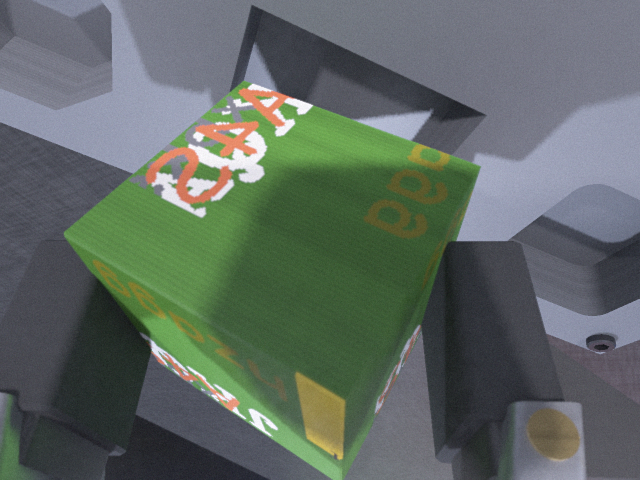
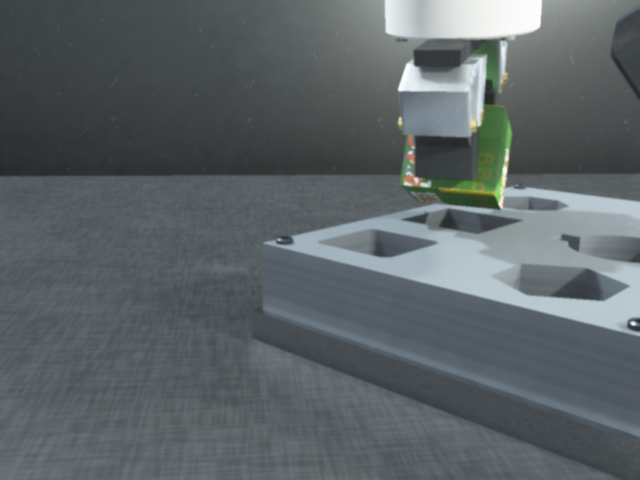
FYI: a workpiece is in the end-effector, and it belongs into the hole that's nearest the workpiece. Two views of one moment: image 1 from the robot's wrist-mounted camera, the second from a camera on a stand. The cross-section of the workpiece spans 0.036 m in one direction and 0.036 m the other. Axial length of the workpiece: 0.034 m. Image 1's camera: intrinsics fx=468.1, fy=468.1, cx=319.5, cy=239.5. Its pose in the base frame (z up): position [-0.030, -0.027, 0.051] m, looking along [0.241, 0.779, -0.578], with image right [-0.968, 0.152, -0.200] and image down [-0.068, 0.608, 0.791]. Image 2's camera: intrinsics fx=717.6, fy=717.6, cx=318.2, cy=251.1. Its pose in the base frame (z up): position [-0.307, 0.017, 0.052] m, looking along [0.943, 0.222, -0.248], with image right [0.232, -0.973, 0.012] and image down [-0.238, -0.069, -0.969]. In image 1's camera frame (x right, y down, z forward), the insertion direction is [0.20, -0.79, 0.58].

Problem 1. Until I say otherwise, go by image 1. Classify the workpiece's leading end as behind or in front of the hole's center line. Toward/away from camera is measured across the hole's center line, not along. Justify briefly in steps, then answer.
Image 1: leading end at [349, 207], hole at [328, 148]
Image 2: leading end at [452, 198], hole at [461, 220]
Let g be the gap along the axis, d the offset away from image 1's camera, and s the offset to the right in image 1
s ≈ 5.8 mm
In image 1 it looks 8.3 mm out along the axis: 0.69 g + 0.72 d - 0.04 s = 8.3
In image 2 it looks 8.6 mm out along the axis: 0.98 g + 0.06 d - 0.19 s = 8.6
Solving: g = 9.7 mm, d = 2.5 mm
=> Behind

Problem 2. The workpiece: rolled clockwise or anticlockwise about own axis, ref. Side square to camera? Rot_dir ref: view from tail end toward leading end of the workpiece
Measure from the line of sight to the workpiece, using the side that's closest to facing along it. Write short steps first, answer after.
Across its leading end, its midline runs from [260, 168] to [452, 252]
Square to the camera, that would run from [262, 141] to [436, 273]
So it's rolled about 23° anticlockwise
=> Anticlockwise

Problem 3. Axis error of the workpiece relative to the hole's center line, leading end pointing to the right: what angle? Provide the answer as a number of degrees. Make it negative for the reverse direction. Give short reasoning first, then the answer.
Leading end at [349, 207]
30 mm back along its center line: [237, 354]
If it were straight, that would be at [310, 384]
The difference has a component of 79.2 px to the left
At about 7.71 px/mm, that's 79.2 / 7.71 = 10.3 mm
Its tail end leans asin(10.3 / 30) = 20° that way, so its leading end points to the right
=> 20

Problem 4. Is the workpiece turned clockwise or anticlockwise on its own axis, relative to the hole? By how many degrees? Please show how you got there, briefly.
Across its leading end, its midline runs from [260, 168] to [452, 252]
Matched to the hole, that would run from [262, 141] to [436, 273]
So it's rolled about 23° anticlockwise
=> Anticlockwise, 23 degrees
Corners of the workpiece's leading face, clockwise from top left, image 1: [245, 79], [482, 164], [433, 310], [272, 231]
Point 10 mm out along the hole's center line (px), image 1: [316, 190]
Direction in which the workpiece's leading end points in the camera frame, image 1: [0.53, -0.68, 0.51]
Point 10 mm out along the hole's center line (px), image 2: [463, 196]
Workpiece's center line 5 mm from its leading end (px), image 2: [454, 186]
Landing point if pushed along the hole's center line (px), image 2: [451, 221]
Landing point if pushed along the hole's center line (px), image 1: [358, 165]
